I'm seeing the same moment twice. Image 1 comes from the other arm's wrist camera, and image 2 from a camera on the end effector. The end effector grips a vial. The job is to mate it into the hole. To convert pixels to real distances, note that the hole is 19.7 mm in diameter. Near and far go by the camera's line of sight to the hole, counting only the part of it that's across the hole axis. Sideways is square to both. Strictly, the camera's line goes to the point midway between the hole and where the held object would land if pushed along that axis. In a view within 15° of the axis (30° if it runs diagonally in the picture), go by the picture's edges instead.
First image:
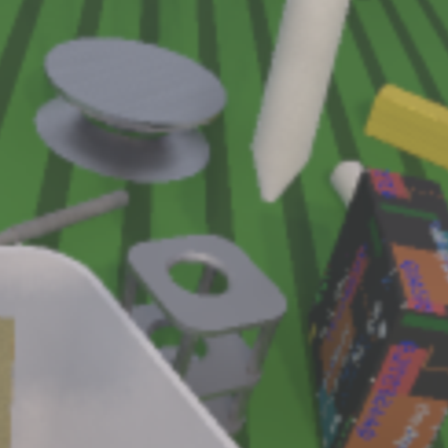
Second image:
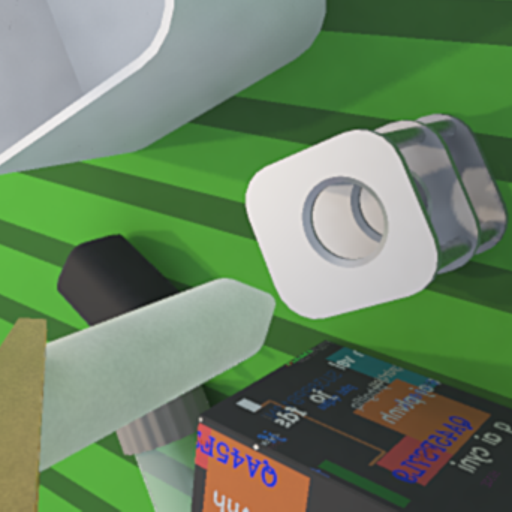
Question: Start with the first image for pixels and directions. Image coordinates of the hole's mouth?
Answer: x=200, y=273

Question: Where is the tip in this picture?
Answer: x=268, y=198

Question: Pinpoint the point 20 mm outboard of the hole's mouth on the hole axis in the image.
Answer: x=216, y=221

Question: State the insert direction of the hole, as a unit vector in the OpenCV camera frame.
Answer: [-0.19, 0.88, 0.43]

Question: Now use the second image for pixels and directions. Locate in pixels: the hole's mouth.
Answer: x=343, y=222

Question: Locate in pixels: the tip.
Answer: x=266, y=302

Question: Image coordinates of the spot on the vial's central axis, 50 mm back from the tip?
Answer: x=126, y=366

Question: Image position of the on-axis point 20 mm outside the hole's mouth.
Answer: x=303, y=237

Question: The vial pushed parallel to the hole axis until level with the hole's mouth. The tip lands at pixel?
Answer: x=334, y=270

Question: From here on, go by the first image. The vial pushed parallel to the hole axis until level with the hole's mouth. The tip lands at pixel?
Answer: x=241, y=282

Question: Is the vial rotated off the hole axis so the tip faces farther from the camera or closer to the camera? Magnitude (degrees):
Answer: closer, 2 deg

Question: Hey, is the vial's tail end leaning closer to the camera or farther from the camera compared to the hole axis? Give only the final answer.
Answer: farther

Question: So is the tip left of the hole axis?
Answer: no

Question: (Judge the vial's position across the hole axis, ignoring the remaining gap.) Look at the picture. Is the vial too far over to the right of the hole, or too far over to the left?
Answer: right

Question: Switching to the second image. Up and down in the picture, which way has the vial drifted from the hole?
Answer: Down

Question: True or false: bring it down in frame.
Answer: False
